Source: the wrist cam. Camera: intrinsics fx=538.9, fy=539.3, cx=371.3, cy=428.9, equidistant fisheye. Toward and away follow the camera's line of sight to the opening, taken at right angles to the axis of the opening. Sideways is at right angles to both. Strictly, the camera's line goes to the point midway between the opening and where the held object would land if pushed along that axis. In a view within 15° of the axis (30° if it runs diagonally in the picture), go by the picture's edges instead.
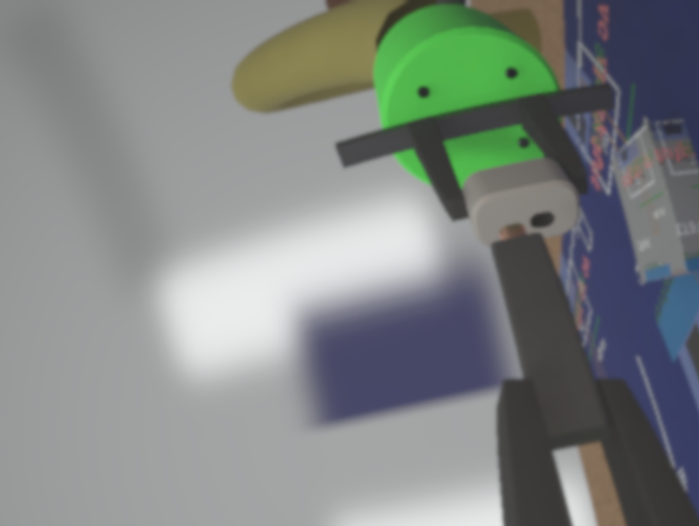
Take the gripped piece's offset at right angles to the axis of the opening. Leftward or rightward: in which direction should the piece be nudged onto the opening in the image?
Rightward
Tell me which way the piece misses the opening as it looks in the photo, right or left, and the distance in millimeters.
Left, 8.4 millimeters
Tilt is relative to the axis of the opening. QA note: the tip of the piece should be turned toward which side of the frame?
Left
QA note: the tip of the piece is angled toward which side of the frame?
Right
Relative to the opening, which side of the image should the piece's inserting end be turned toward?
Left
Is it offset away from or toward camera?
Toward
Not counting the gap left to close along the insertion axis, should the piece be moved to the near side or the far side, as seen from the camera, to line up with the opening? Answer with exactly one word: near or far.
far
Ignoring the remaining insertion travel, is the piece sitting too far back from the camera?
No.
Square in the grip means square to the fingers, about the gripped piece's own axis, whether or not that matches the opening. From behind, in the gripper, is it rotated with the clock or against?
against
